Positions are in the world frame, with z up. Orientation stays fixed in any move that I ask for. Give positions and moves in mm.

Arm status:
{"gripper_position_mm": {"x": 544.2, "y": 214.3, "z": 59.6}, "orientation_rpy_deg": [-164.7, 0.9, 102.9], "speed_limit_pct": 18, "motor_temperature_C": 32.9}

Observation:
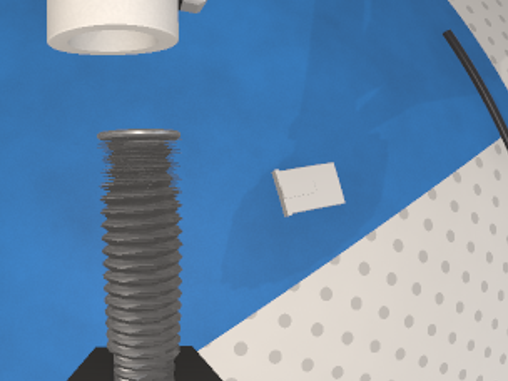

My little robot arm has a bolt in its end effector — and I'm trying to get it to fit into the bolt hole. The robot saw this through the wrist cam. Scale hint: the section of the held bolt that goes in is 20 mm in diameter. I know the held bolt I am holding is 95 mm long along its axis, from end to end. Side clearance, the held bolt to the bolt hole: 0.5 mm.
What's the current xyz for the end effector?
{"x": 544.2, "y": 214.3, "z": 59.6}

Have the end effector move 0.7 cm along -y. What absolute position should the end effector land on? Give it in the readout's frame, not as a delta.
{"x": 544.2, "y": 207.3, "z": 59.6}

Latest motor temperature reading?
32.9 C
